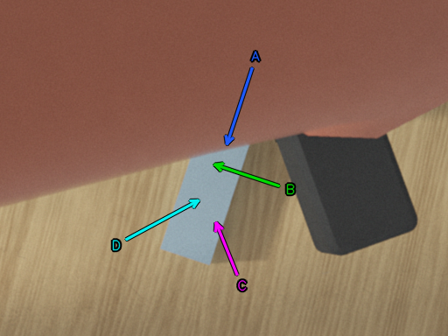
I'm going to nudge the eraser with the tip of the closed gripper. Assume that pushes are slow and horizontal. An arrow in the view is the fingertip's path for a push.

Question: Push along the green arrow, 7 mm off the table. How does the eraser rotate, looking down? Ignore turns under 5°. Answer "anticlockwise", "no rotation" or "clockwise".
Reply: anticlockwise

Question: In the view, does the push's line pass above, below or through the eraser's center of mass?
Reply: Above it

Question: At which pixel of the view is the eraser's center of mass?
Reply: (205, 196)

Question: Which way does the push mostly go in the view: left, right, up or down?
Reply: left
